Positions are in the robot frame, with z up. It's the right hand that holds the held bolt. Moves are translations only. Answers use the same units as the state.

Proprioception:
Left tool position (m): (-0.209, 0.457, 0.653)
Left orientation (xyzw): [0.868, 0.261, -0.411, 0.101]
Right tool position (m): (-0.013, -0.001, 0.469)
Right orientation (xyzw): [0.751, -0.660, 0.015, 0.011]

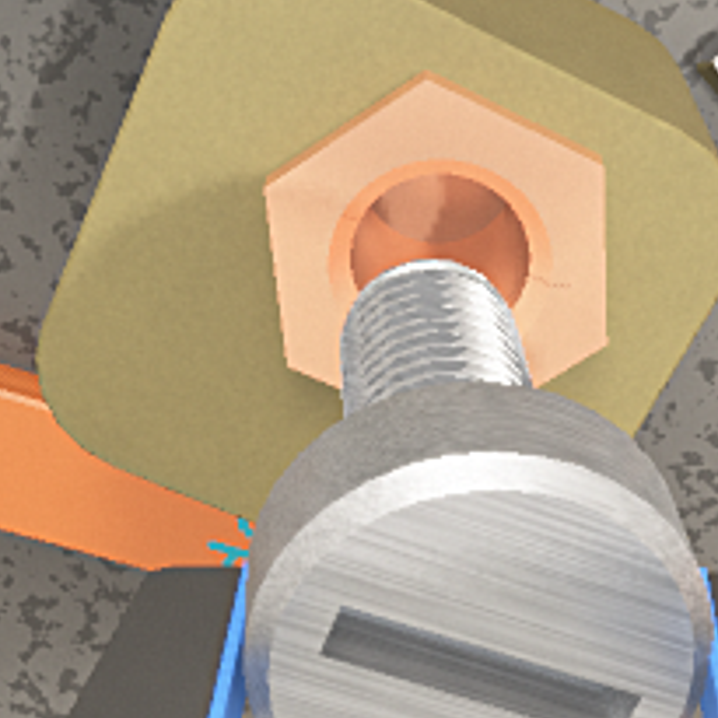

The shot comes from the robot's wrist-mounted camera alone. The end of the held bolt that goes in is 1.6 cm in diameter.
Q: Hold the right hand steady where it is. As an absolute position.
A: (-0.013, -0.001, 0.469)
